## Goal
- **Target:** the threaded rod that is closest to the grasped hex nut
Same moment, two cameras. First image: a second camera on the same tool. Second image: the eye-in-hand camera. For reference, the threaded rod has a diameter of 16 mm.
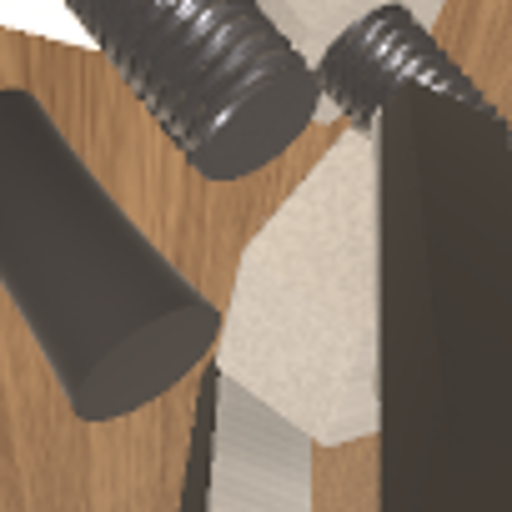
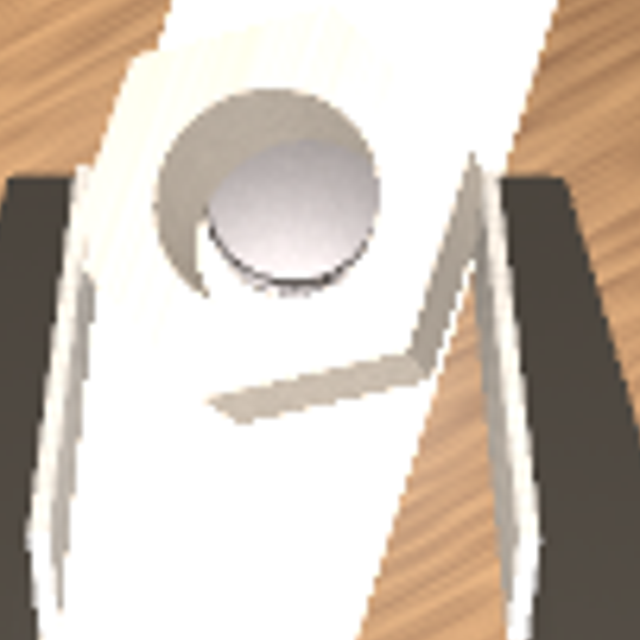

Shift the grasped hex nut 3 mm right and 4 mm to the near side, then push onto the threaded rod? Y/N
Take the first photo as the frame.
No. That move goes the wrong way. Tilt the grasped hex nut's rear end 15 deg left, pivoting on its leading end. Shift the grasped hex nut 3 mm right and 4 mm to the far side. Then guide it straight on.
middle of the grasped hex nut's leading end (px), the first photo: (311, 246)
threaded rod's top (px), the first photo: (261, 130)
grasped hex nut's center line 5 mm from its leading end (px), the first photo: (352, 275)
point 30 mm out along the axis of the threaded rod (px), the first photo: (445, 352)
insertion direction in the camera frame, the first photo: [-0.57, -0.74, 0.35]
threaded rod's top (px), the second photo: (292, 193)
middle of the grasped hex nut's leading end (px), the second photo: (301, 242)
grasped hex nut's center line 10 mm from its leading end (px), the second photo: (275, 211)
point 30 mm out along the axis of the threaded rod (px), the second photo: (294, 159)
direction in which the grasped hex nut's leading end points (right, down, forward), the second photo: [0.24, 0.19, 0.95]
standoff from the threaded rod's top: 15 mm
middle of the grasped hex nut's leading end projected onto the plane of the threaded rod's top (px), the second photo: (300, 252)
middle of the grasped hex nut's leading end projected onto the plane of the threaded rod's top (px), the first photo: (225, 139)
